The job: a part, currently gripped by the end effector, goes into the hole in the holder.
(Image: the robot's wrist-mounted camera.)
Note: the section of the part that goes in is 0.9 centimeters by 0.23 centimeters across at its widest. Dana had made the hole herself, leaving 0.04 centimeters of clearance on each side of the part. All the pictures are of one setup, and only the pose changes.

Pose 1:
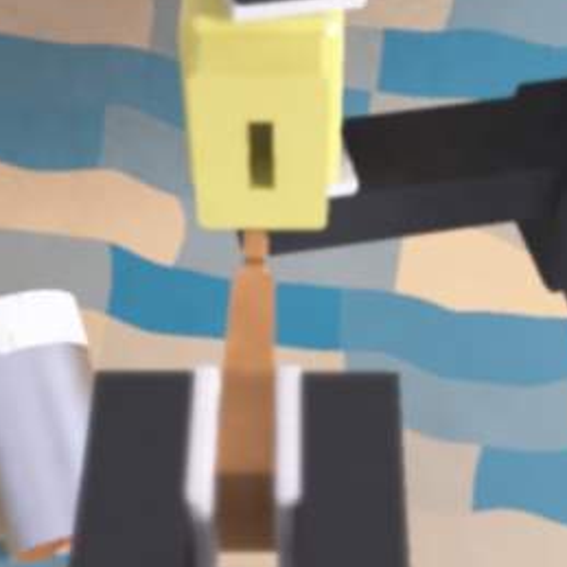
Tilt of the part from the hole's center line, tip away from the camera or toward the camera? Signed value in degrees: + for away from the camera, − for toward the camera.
0
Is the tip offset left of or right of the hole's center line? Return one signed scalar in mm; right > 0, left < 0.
0.0
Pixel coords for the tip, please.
(256, 261)
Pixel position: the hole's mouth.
(260, 156)
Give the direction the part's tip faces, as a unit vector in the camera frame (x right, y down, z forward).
[0.01, -0.77, 0.63]

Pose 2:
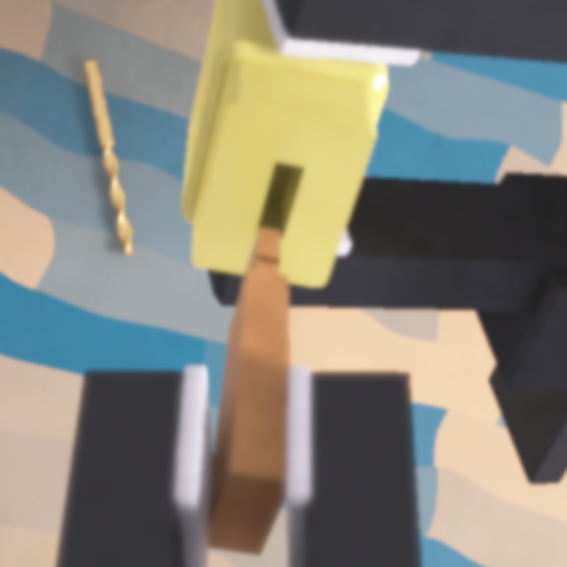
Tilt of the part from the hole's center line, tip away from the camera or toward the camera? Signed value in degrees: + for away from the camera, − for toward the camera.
-4
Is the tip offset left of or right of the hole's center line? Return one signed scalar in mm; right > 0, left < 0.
-1.9
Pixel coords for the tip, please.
(260, 257)
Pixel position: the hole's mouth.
(279, 201)
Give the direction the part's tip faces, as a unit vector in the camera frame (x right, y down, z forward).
[0.02, -0.79, 0.61]

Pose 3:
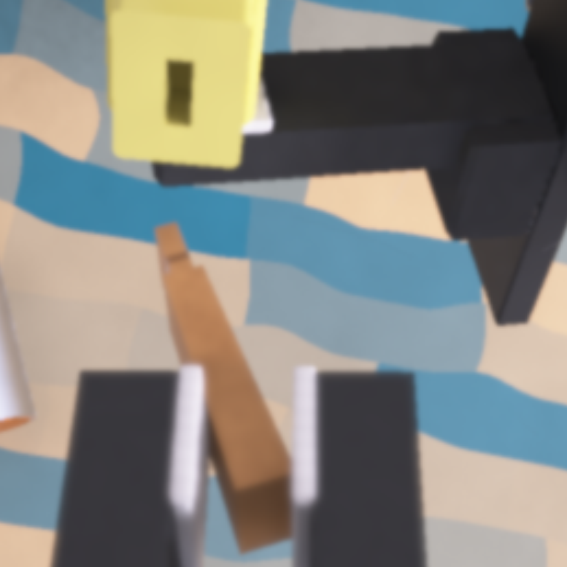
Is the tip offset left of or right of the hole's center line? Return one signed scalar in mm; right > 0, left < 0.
0.5
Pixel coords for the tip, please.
(168, 252)
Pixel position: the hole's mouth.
(178, 94)
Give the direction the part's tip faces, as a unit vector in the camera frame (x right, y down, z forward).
[-0.33, -0.80, 0.50]

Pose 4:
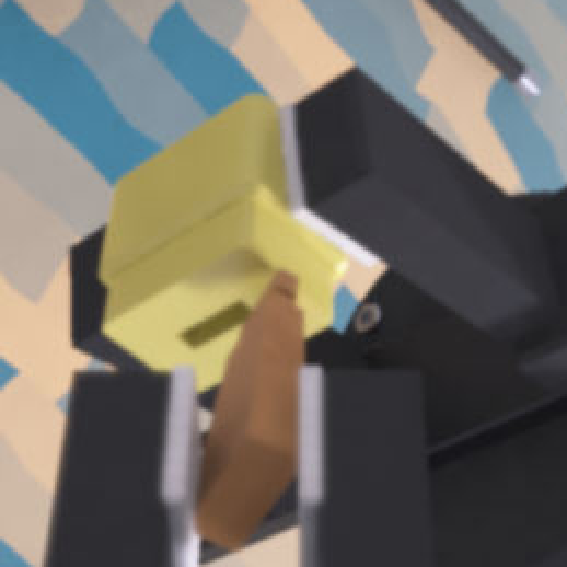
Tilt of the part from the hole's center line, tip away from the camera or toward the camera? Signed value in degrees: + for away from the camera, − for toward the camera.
15
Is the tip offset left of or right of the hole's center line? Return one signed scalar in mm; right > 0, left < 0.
5.6
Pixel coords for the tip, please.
(269, 301)
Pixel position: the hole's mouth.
(216, 325)
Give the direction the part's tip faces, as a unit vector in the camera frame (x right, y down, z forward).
[0.06, -0.60, 0.80]
